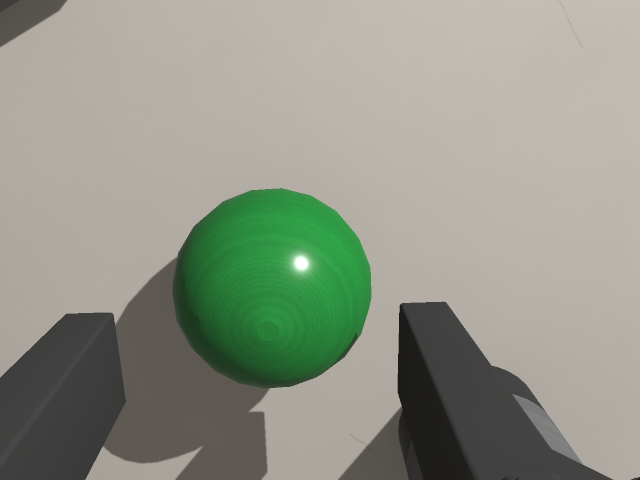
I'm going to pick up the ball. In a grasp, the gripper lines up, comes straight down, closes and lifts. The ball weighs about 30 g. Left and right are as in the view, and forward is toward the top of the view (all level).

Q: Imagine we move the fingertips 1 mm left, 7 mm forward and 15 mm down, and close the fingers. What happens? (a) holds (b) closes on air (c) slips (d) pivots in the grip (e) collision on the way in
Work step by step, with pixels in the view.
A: Open fingertips: [131, 300] and [384, 292]
Their height above the table: 28 mm
Way in: clear.
The fingers overlap it by 18 mm from their tips.
Width at the pads: 43 mm
Once gripped, the pads press on it about 10° from head-on.
Weight: about 30 g
Center of mass: [273, 286], 0 mm horizontally from the middle of where it's gripped
The pads can hold that.
Answer: a
